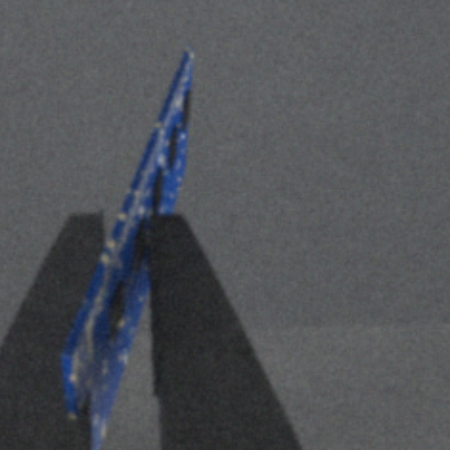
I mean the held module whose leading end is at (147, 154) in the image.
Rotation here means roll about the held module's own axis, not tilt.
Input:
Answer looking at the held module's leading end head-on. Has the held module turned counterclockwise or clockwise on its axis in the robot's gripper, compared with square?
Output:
clockwise
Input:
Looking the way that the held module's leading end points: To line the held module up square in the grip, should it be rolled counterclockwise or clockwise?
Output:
clockwise
